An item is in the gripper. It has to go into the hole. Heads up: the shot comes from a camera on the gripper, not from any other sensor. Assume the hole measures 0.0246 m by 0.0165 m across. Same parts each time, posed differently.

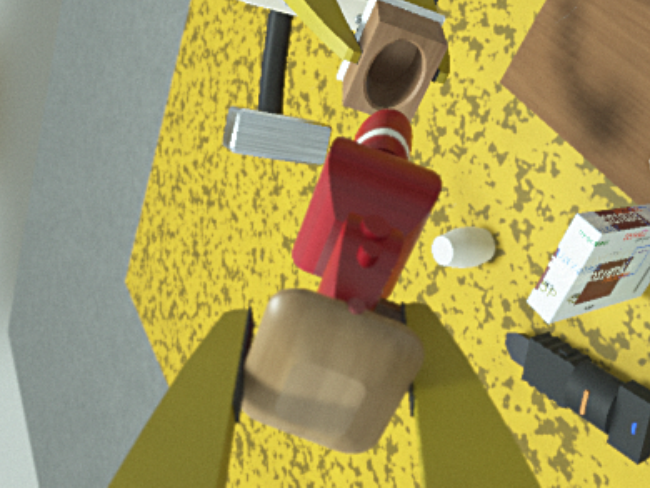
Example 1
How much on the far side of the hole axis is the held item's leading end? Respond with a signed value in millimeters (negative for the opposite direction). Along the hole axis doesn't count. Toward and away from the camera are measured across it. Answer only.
4.5
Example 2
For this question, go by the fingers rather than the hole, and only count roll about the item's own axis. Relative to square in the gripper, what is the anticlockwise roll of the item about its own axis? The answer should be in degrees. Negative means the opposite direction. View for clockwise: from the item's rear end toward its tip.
-20
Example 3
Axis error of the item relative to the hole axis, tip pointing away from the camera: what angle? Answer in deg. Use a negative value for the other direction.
3
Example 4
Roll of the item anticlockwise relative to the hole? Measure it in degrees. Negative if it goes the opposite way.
3

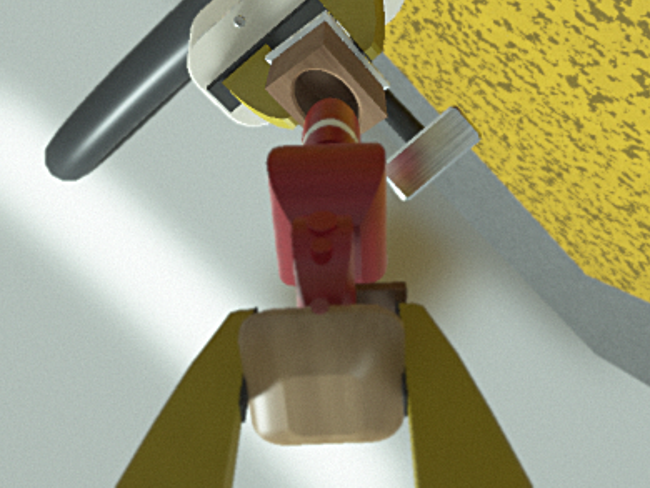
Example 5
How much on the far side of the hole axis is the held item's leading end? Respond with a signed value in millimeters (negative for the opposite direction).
-2.5
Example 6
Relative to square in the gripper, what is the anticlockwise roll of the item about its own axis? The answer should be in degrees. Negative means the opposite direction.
0
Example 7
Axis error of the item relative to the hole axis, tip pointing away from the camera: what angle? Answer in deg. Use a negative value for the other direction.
-1
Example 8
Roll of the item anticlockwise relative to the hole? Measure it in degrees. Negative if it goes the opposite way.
-37

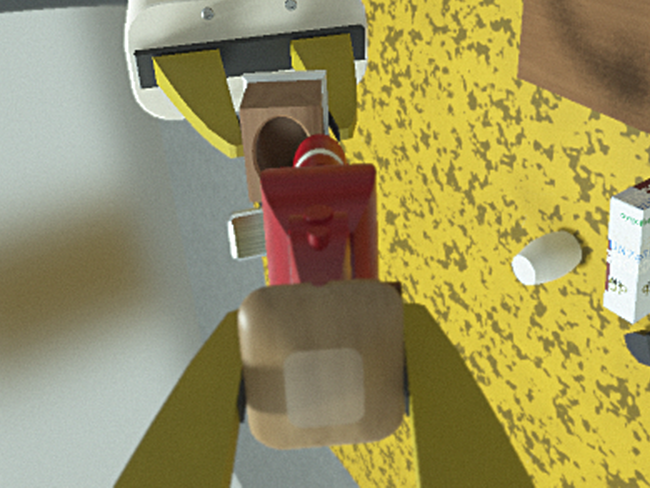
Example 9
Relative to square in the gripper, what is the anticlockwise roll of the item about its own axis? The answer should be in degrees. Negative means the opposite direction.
0
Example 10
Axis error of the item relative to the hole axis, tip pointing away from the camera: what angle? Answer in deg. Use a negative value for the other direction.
6
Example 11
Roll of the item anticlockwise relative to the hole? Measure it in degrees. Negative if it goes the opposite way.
0

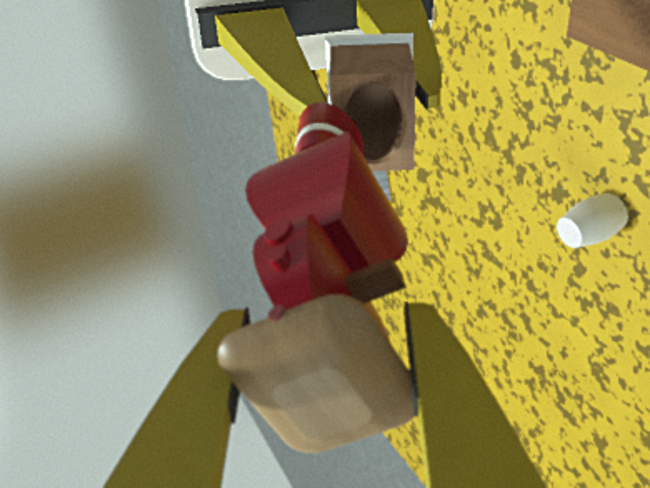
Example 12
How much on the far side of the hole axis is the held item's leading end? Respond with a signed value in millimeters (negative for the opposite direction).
2.1
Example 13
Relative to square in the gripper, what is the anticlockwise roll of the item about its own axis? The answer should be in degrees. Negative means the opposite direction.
25
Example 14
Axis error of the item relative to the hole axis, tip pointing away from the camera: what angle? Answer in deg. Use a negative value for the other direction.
0
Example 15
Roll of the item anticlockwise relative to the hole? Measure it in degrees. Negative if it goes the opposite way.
25

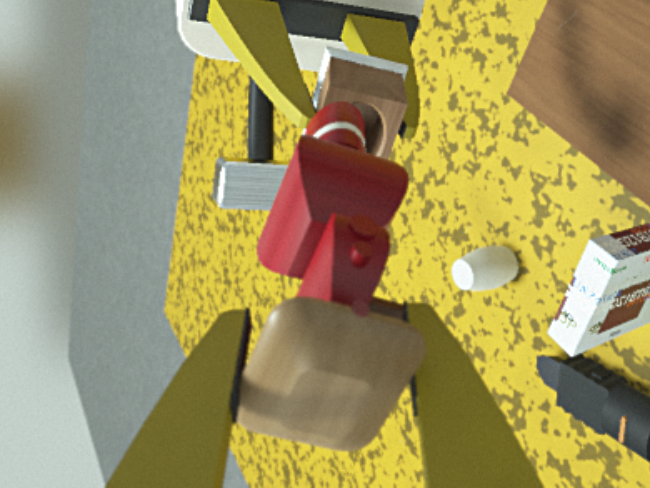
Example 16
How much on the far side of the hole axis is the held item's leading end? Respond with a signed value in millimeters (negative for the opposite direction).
-6.7
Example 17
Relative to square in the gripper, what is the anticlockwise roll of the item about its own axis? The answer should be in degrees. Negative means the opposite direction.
-23
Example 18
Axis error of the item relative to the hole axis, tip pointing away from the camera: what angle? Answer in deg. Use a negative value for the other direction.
0
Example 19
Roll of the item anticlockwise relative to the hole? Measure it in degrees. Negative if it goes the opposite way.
-6
